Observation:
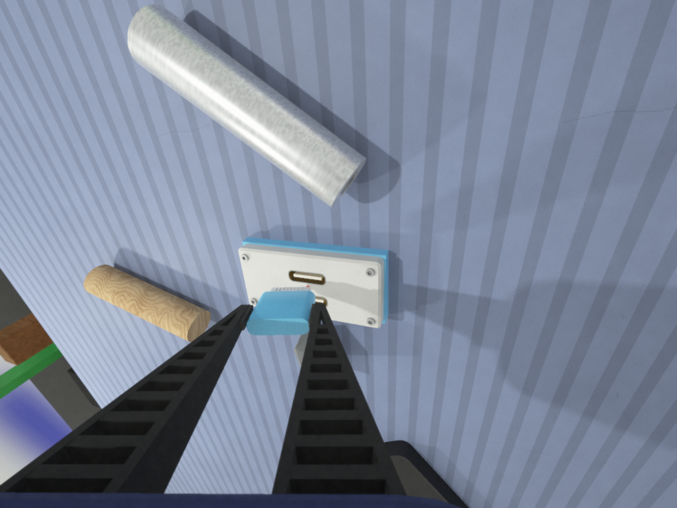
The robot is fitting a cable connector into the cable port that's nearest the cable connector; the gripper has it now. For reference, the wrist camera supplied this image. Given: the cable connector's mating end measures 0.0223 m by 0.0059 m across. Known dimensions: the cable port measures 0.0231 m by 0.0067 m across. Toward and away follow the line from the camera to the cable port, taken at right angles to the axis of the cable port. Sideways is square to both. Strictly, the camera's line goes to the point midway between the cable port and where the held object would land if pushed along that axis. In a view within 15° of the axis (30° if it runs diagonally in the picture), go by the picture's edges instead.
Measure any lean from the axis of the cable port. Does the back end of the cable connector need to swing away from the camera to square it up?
Yes
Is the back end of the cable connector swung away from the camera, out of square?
No
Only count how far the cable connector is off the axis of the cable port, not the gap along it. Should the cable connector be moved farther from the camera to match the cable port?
No
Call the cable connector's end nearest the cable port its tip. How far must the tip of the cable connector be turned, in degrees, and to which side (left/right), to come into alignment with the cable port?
11 degrees, right
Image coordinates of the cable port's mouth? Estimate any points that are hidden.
(306, 277)
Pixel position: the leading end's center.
(290, 291)
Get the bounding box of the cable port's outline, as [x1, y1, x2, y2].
[289, 270, 325, 284]
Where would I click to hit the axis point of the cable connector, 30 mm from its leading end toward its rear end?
(278, 323)
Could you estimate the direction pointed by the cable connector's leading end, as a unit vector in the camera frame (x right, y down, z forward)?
[0.03, -0.35, 0.93]
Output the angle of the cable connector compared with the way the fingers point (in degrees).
0°
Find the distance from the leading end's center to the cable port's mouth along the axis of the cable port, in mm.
16.3 mm
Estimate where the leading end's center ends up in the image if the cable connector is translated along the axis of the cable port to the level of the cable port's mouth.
(303, 277)
